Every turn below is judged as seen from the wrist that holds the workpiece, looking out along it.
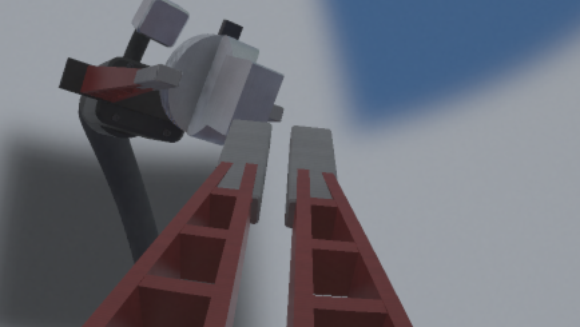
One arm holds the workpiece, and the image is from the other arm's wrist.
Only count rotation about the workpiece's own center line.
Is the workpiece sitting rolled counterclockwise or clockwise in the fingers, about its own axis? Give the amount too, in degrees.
Counterclockwise, 0.7°
